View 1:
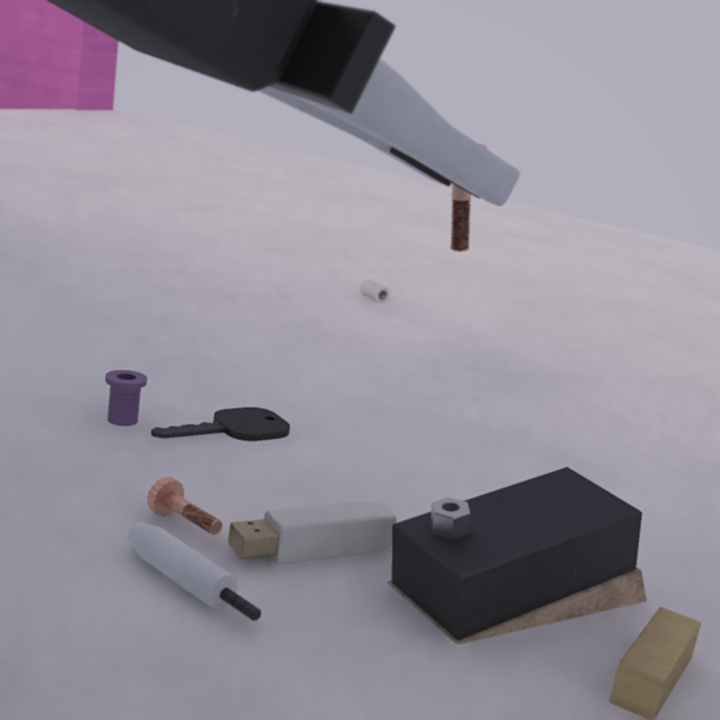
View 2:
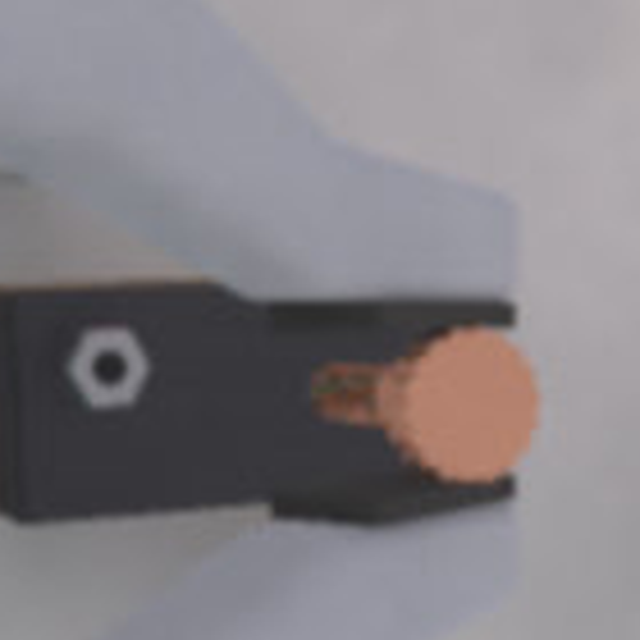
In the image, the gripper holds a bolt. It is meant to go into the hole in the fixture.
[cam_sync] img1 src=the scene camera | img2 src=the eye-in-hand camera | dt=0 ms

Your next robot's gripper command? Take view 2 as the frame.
It's lined up and straight, so slide it straight in.
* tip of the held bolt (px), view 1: (459, 249)
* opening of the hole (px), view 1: (450, 507)
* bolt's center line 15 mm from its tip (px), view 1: (461, 191)
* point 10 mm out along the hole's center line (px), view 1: (451, 475)
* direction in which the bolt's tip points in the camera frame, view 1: [0.01, 0.92, 0.39]
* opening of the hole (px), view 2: (110, 368)
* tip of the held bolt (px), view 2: (335, 391)
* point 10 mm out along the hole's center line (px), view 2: (130, 370)
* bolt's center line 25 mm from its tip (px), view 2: (466, 405)
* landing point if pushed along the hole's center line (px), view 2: (109, 368)
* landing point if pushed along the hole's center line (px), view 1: (450, 507)
